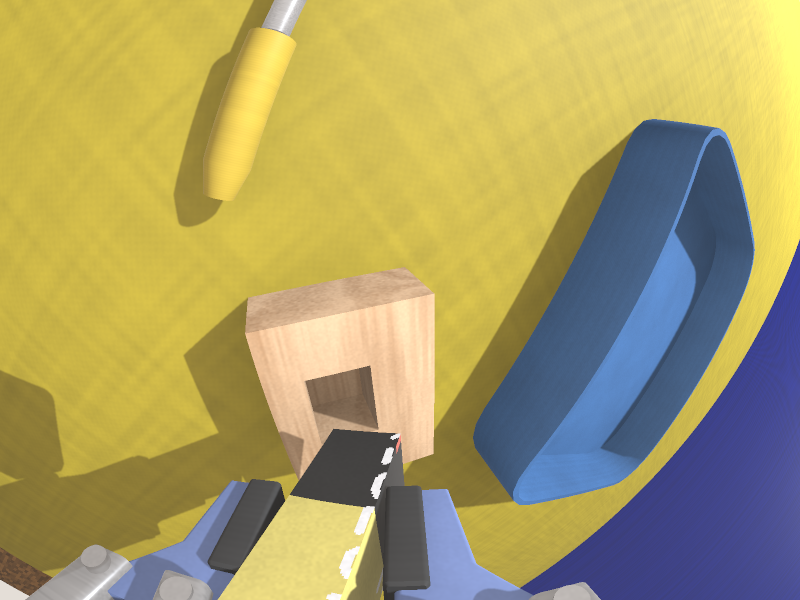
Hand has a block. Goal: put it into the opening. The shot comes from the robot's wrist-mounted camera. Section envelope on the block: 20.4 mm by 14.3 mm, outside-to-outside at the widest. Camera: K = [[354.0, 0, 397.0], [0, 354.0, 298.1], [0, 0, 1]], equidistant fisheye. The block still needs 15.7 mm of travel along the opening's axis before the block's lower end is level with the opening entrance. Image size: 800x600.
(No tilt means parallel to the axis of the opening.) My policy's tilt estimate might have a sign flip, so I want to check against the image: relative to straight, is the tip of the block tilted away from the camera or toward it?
The tip is tilted away from the camera.
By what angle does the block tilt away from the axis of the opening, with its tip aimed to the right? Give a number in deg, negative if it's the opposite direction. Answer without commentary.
27
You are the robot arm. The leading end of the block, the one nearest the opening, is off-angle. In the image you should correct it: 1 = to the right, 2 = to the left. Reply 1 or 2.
2
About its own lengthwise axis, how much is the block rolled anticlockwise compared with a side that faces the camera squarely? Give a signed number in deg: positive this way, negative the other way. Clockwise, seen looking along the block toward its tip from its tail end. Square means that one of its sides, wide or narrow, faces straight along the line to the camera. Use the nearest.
22
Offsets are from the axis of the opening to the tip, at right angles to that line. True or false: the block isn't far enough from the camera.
False
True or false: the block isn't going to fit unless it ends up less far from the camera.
True
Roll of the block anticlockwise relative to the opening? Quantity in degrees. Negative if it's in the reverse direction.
-1
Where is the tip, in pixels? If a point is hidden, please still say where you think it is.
(371, 467)
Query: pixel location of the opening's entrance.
(344, 408)
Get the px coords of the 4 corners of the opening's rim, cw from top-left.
(303, 381), (370, 365), (378, 429), (321, 444)
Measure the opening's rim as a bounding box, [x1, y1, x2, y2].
[303, 365, 378, 444]
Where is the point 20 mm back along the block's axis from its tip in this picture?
(343, 533)
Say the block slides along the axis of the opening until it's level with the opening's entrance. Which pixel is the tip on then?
(353, 421)
